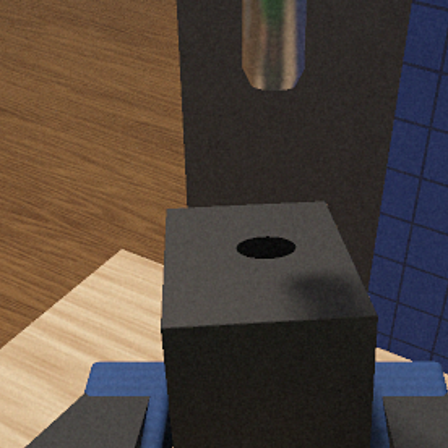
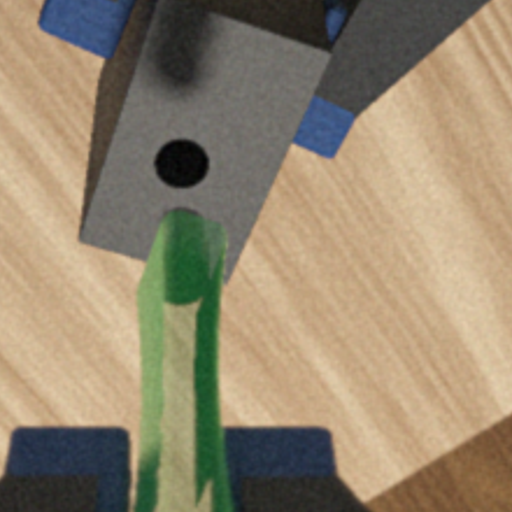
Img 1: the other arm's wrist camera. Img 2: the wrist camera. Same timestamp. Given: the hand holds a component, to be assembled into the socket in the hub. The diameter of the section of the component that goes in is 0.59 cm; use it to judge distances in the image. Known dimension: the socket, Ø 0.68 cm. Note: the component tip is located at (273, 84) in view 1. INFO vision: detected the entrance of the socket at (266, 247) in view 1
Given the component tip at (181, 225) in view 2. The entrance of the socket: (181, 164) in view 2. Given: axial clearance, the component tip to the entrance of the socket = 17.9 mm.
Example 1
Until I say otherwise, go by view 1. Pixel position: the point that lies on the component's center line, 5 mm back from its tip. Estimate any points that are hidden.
(274, 28)

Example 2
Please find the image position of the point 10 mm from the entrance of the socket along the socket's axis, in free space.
(264, 158)

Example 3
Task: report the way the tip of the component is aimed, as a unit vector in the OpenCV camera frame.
[-0.02, 0.80, 0.60]

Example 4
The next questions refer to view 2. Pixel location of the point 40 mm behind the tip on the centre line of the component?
(178, 460)

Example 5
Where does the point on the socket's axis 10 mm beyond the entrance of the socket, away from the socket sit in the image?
(181, 208)

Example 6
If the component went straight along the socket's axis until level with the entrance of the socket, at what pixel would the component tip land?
(182, 143)

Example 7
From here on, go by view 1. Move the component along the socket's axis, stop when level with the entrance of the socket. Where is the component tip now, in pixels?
(276, 255)

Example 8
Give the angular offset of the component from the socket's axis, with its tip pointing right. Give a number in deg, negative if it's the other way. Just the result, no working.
-2

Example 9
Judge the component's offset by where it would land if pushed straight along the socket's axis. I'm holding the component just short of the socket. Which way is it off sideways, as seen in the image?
Right.

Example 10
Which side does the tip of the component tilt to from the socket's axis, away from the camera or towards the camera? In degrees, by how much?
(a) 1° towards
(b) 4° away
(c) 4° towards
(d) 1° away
b
